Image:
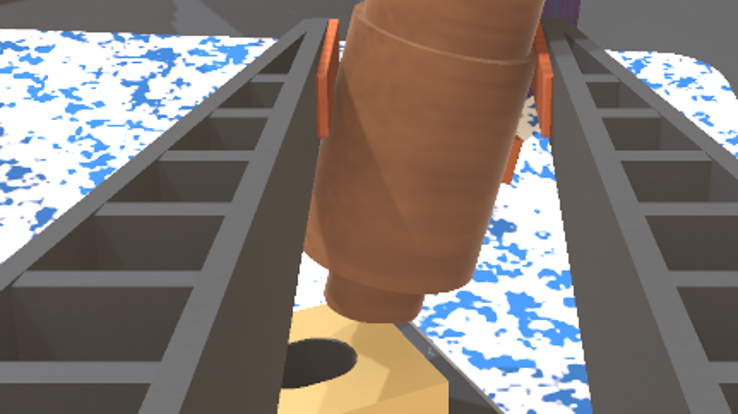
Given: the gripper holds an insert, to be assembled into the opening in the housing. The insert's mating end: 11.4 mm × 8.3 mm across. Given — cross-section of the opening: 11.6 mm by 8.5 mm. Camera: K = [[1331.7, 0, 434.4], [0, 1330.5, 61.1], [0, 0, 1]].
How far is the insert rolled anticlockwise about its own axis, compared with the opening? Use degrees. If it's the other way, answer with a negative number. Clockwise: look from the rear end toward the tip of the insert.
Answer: -2.0
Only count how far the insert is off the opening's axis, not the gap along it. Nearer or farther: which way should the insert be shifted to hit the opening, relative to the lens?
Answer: Nearer
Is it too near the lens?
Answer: No
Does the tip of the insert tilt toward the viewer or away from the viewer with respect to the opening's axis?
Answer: toward
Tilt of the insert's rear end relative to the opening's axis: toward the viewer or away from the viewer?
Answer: away
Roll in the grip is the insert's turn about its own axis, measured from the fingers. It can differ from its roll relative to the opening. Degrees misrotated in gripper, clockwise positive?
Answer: -26.4°
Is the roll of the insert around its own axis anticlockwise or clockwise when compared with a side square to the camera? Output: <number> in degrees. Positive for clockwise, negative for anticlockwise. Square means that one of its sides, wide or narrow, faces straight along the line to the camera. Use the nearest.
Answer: -30.8
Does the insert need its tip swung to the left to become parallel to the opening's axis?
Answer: no
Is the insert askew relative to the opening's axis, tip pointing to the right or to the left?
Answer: left
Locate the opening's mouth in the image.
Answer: (303, 362)
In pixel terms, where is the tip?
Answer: (371, 304)
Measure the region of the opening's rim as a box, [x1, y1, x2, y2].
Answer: [251, 338, 355, 388]
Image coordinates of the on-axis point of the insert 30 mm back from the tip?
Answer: (440, 53)
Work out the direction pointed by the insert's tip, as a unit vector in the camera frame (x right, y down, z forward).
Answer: [-0.26, 0.93, 0.27]
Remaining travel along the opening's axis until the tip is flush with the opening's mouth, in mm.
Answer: 4.8 mm
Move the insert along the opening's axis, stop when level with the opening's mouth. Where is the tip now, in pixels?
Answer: (372, 342)
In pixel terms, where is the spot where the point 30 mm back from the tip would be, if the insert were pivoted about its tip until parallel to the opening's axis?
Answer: (366, 49)
